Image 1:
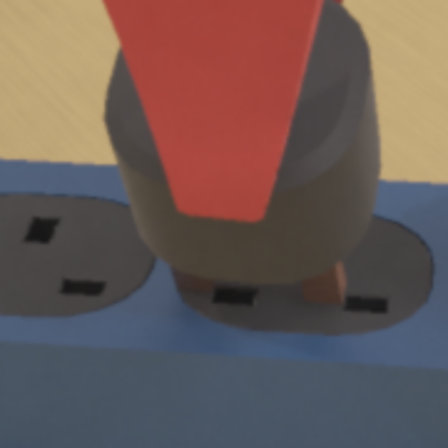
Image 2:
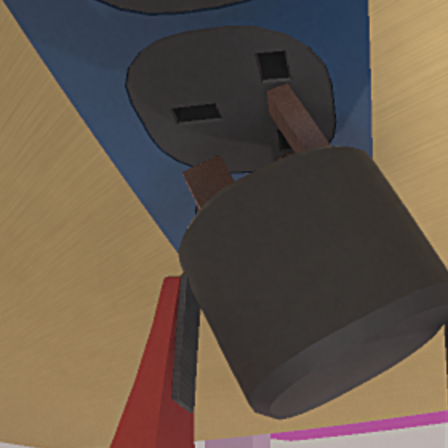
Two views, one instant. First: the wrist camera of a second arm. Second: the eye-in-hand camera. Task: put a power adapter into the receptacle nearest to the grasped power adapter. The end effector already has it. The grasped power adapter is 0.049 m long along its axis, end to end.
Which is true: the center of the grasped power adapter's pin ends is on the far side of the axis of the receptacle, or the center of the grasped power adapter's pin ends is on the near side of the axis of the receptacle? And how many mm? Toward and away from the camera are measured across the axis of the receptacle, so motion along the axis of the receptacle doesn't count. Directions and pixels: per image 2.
5.8 mm to the far side

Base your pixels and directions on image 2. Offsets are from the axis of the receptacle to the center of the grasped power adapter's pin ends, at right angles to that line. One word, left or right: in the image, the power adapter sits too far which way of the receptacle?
right

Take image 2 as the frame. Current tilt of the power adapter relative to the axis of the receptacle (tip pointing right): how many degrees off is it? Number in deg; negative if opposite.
-28

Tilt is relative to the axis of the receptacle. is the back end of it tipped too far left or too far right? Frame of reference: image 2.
right

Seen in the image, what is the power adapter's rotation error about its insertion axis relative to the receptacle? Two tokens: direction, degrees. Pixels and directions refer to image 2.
clockwise 5

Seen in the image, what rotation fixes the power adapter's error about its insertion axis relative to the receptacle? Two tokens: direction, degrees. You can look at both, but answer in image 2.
anticlockwise 5

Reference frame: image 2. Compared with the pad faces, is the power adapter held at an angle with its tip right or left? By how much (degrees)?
28° left

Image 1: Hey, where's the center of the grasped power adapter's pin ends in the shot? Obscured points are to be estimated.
(270, 237)

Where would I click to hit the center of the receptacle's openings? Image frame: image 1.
(305, 267)

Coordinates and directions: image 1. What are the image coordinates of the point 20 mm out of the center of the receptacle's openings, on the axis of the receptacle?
(306, 165)

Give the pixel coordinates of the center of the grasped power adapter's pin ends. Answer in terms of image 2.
(236, 151)

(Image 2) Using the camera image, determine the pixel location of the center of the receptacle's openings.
(233, 110)

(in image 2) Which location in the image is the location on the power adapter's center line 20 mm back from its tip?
(282, 230)

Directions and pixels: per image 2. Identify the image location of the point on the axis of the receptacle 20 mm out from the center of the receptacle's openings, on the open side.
(225, 198)

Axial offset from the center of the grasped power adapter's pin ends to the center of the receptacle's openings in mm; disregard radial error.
5.5 mm

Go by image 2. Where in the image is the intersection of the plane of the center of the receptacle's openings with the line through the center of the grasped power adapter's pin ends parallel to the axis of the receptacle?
(239, 129)

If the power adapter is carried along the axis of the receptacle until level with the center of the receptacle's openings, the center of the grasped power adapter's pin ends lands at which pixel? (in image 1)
(270, 264)
